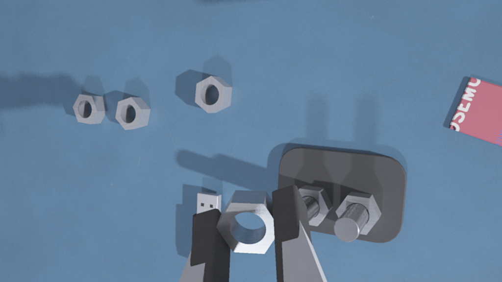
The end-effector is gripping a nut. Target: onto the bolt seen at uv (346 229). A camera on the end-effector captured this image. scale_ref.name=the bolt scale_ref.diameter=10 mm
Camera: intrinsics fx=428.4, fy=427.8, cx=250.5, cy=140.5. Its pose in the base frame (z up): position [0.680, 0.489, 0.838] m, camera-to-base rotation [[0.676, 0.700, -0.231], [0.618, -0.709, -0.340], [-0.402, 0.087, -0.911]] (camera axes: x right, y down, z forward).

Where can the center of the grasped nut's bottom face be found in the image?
(251, 214)
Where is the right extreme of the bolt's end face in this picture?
(358, 231)
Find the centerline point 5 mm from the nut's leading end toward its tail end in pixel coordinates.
(249, 222)
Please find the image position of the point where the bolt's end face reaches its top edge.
(346, 217)
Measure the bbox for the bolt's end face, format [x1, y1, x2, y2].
[333, 217, 358, 242]
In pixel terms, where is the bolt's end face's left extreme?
(333, 228)
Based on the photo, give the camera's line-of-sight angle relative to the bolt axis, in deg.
20
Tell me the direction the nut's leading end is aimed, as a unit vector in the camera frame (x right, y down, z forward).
[0.12, -0.33, 0.94]
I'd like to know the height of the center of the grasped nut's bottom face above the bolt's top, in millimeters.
43.5
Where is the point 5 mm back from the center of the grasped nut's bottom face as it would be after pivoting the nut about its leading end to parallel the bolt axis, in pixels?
(244, 218)
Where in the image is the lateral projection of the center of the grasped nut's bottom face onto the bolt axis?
(315, 271)
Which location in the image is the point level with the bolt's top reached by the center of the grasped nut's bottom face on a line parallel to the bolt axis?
(295, 187)
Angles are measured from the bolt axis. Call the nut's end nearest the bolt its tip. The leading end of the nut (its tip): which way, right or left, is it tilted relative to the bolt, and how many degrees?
Left, 16°
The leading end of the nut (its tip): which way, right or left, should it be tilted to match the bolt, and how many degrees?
Right, 16°
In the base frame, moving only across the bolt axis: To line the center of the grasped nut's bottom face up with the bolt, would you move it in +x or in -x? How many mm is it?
24.9 mm +x
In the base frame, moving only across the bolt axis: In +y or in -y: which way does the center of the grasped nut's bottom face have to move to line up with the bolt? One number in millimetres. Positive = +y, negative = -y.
+2.7
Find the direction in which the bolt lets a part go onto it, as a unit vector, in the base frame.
[0.00, 0.00, -1.00]
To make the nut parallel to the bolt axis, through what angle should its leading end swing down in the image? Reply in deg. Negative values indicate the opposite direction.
+14
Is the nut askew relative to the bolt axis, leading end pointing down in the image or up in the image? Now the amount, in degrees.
14 deg up
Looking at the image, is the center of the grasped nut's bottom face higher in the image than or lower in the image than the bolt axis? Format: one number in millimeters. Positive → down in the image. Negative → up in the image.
-14.8
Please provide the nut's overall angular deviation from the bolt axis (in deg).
21
